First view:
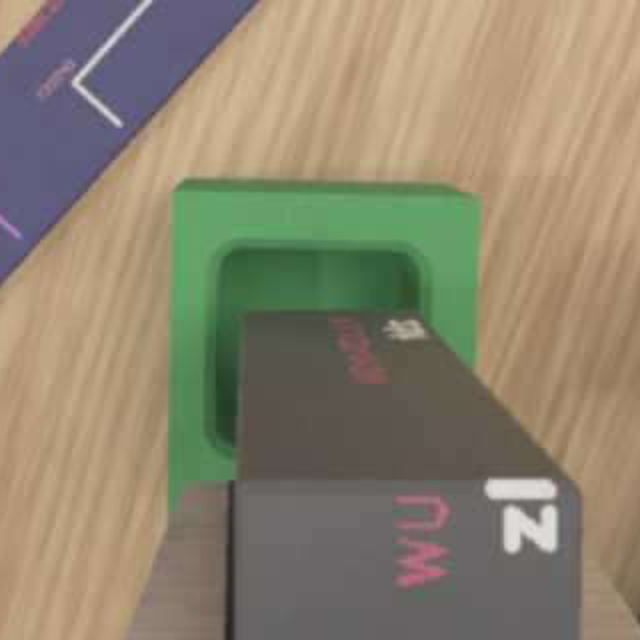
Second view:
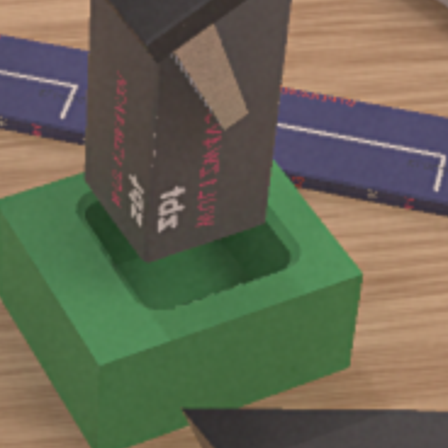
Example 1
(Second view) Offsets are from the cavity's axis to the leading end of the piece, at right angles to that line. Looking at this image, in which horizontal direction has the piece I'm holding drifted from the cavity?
To the left.
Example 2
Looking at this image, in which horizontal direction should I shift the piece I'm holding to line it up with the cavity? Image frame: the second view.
To the right.
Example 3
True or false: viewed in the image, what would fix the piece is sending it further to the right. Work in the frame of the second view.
True
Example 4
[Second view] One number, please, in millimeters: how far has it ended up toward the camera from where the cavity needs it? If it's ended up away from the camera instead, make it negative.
+3.3 mm
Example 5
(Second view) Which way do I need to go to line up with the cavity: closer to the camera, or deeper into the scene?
Deeper into the scene.
